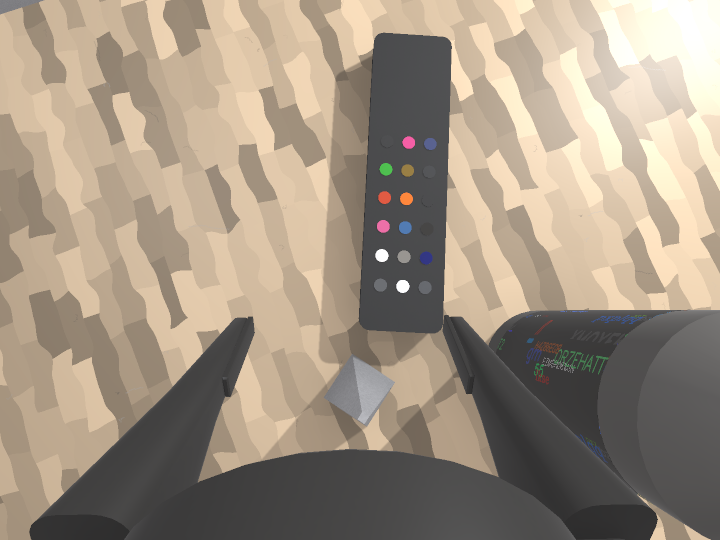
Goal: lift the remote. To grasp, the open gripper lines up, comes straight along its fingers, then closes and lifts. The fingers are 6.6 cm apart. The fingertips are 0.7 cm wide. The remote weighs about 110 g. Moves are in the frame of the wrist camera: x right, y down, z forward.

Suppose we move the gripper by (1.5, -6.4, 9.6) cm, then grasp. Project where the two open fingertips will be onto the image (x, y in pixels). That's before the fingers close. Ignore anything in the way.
(321, 192) and (434, 193)

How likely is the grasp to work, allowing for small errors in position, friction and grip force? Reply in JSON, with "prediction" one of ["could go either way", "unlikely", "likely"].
{"prediction": "unlikely"}
